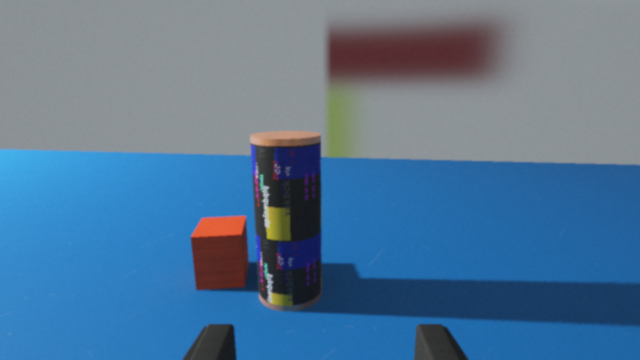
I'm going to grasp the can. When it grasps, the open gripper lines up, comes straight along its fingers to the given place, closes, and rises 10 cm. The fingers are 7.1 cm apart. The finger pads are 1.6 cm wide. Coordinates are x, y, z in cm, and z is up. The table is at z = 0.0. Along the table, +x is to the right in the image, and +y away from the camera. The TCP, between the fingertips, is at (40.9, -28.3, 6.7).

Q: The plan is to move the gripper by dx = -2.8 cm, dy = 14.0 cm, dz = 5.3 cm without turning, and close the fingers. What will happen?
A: It's held firmly, and lifts cleanly.

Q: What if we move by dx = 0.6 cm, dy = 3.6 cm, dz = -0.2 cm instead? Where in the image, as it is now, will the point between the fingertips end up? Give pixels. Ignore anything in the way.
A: (336, 296)

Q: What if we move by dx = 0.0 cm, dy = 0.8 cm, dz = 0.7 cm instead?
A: (324, 316)

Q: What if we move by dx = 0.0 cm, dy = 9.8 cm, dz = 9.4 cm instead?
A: (322, 98)
